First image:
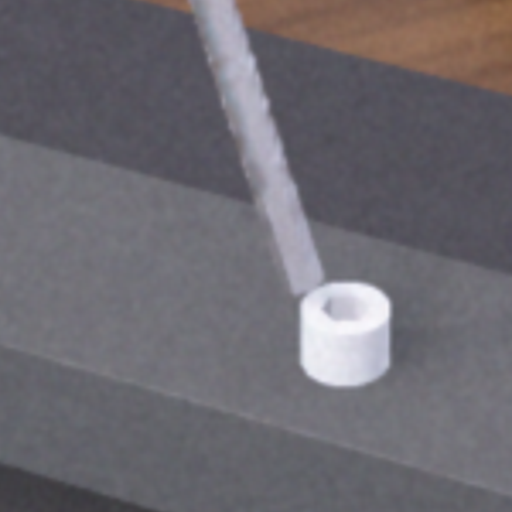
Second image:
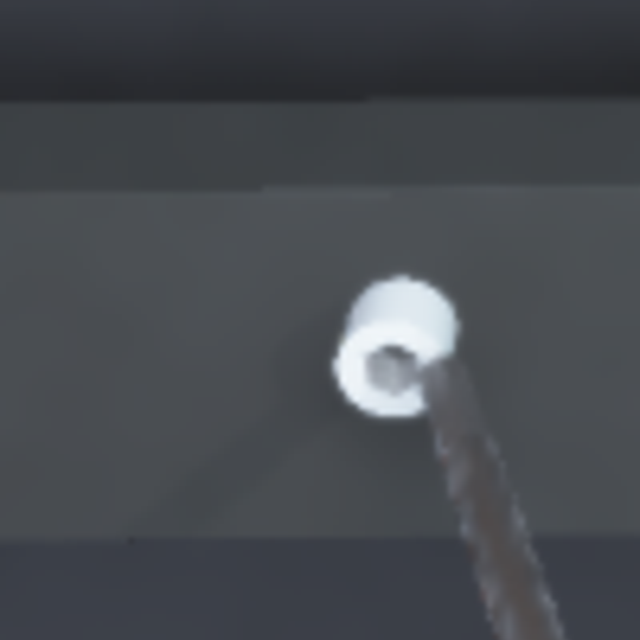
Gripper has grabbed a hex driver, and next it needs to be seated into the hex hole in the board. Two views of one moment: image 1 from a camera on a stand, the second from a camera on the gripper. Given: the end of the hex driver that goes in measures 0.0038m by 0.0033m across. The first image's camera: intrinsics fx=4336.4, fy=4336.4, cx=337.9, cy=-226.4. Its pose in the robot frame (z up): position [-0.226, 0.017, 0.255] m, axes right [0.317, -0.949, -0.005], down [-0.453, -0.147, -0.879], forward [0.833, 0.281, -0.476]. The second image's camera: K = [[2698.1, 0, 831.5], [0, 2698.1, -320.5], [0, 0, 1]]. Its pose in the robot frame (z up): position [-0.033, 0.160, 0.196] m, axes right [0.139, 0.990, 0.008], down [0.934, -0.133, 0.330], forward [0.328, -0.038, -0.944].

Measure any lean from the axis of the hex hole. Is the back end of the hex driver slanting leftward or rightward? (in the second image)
It slants rightward.
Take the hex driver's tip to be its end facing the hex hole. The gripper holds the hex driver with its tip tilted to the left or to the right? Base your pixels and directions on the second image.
The tip is tilted to the left.
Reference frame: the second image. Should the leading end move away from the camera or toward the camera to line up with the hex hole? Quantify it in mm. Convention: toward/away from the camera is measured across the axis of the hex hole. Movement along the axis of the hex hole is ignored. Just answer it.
away, 1.6 mm
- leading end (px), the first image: [304, 285]
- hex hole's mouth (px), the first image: [345, 308]
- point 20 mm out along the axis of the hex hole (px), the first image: [344, 116]
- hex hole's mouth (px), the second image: [392, 369]
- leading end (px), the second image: [441, 374]
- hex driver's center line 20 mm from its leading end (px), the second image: [500, 550]
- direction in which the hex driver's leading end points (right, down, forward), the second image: [-0.32, -0.32, 0.89]
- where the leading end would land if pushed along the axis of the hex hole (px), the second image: [444, 361]
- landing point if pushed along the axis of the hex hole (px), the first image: [304, 301]
